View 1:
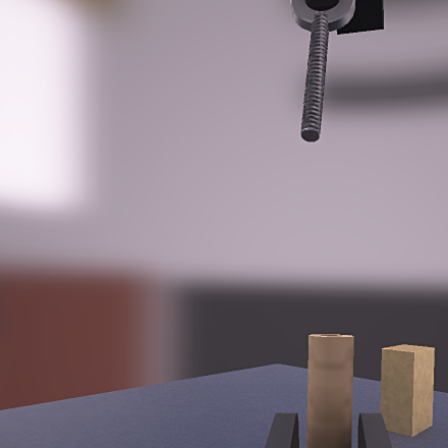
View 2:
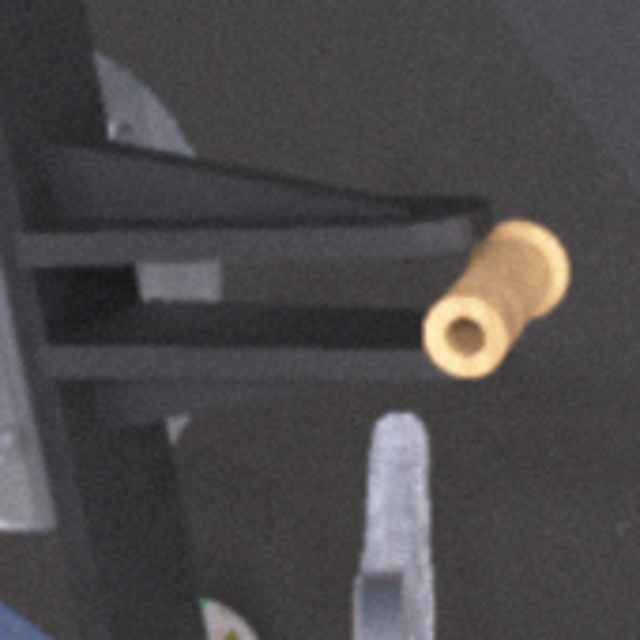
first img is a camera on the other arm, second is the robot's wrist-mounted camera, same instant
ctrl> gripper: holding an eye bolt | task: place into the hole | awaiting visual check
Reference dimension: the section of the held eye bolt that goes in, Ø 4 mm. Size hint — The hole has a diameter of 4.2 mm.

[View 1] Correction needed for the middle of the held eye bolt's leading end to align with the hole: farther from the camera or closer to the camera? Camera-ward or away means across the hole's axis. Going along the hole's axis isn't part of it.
closer
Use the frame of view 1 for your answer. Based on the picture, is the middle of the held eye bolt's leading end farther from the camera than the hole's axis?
yes
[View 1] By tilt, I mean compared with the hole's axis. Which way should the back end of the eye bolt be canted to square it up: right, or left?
It should be canted left.
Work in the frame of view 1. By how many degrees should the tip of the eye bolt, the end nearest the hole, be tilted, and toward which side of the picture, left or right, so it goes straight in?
3° to the right
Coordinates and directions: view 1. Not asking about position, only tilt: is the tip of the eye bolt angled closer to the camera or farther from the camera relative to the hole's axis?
closer
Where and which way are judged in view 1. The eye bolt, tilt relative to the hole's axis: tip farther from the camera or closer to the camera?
closer
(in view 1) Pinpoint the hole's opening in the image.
[331, 335]
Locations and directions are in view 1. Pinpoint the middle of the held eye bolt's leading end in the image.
[310, 136]
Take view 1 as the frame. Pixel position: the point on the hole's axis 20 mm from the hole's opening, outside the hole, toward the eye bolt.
[333, 226]
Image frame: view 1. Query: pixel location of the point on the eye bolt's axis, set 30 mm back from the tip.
[320, 22]
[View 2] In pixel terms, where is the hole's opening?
[465, 336]
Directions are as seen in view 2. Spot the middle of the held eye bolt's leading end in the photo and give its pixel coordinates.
[399, 436]
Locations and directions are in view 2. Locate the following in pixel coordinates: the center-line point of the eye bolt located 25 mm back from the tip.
[395, 610]
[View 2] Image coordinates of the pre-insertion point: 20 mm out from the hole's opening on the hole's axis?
[407, 409]
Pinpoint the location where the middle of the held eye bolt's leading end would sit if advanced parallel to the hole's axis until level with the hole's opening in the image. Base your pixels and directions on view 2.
[517, 283]
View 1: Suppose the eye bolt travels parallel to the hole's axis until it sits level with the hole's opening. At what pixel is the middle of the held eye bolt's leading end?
[305, 333]
